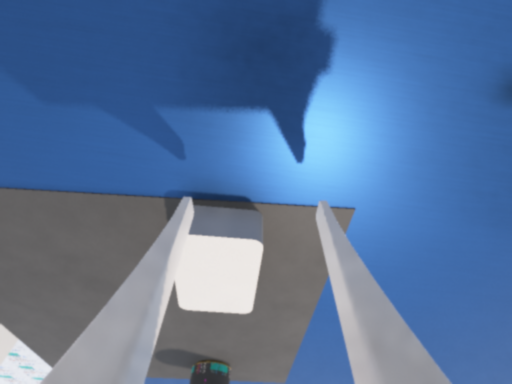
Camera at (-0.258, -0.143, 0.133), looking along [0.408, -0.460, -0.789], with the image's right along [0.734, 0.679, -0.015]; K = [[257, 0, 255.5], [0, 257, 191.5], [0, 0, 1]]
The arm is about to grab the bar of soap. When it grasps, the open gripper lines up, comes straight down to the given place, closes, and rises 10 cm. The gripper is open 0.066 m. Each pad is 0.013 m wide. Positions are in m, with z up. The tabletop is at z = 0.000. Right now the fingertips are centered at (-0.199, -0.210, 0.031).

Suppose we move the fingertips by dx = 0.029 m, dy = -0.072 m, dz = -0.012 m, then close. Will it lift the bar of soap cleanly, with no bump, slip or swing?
Yes
